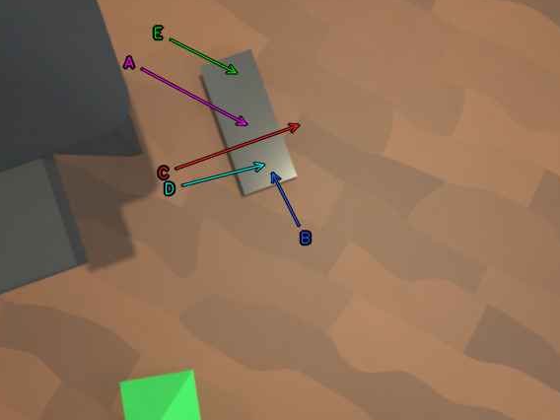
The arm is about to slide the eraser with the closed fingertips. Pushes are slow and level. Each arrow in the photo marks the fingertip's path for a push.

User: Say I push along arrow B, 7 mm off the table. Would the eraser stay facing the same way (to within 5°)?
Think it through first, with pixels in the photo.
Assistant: The push goes from (298, 225) to (272, 173).
In the photo, it goes mostly up.
The center of mass is at (248, 124).
The push's line passes through the center of mass.
Pushing up, through the center of mass, slides it with almost no turn.
Answer: Yes.
